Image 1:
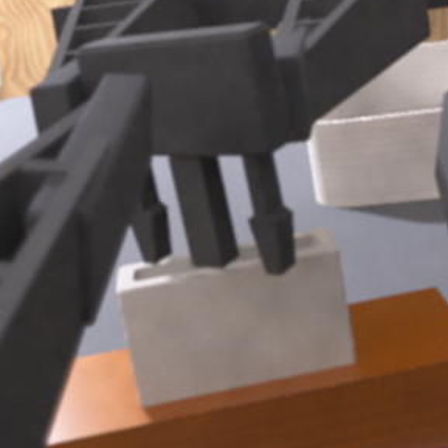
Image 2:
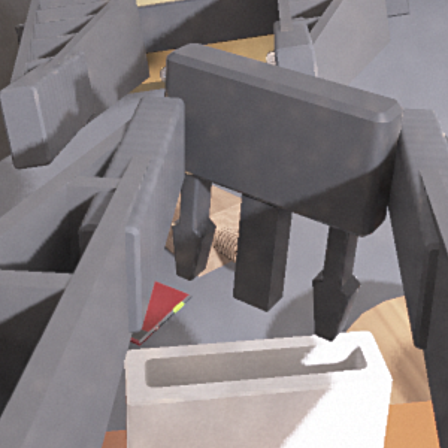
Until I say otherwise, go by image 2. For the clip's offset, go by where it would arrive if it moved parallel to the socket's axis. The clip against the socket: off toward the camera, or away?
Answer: away

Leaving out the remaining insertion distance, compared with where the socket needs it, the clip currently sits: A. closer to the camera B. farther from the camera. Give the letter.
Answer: B

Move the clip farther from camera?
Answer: No

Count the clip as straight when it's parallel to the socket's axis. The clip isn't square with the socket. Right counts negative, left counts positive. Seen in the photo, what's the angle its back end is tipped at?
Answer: -2°

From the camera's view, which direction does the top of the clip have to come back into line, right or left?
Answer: Left

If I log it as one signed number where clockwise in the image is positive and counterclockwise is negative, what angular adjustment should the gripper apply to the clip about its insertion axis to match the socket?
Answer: -40°

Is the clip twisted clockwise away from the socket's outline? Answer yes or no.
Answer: Yes

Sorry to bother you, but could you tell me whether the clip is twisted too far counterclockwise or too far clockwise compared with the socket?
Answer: Clockwise

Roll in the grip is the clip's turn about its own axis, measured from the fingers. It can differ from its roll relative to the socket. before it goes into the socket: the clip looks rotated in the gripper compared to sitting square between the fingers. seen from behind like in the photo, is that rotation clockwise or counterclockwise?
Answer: clockwise

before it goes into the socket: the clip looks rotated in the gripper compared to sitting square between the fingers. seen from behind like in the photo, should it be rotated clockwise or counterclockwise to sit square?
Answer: counterclockwise

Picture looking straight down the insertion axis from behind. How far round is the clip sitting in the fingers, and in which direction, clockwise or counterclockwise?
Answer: 27° clockwise
